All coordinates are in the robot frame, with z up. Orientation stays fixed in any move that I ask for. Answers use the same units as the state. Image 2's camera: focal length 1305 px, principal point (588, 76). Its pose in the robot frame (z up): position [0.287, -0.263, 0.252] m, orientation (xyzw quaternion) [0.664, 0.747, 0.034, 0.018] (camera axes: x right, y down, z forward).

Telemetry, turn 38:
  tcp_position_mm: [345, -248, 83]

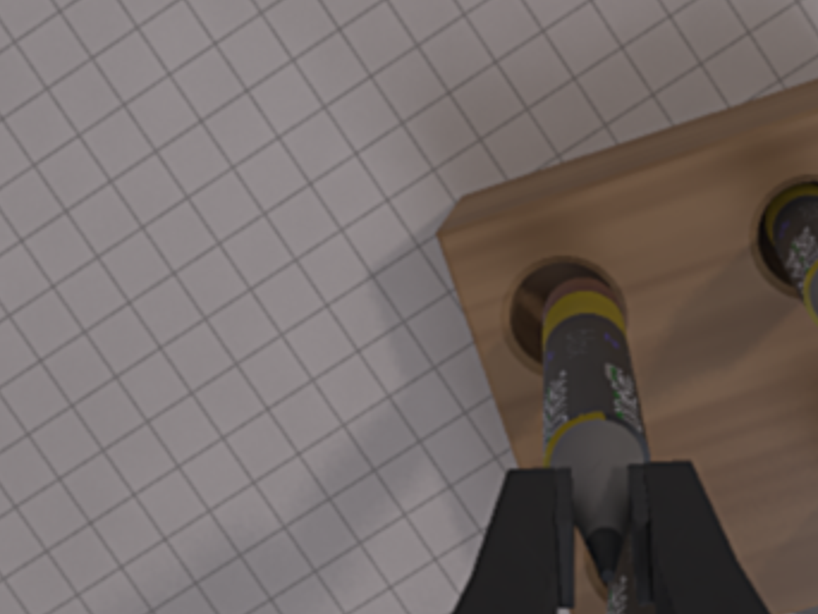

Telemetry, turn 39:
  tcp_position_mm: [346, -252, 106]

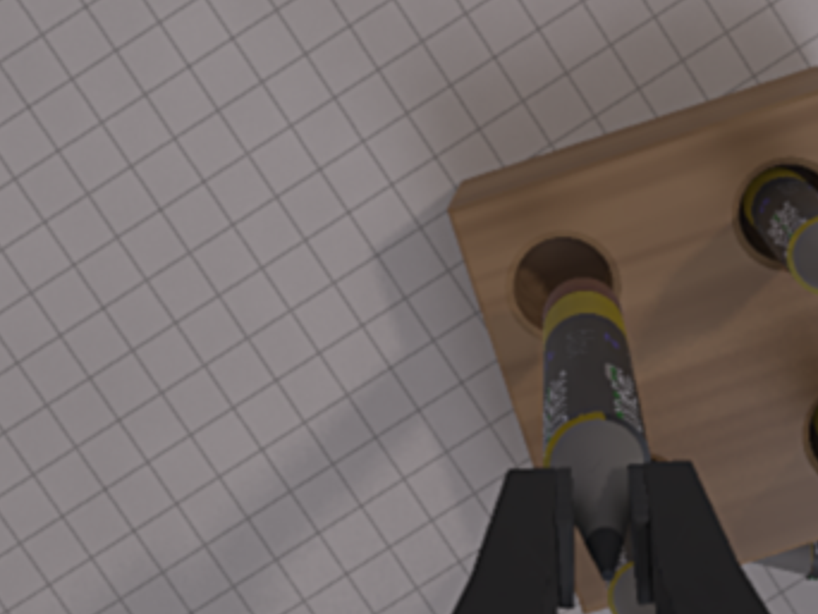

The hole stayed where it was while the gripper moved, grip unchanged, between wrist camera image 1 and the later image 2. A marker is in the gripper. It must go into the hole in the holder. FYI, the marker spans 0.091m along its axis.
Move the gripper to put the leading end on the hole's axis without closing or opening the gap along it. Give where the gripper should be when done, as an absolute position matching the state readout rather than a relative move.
[348, -255, 106]
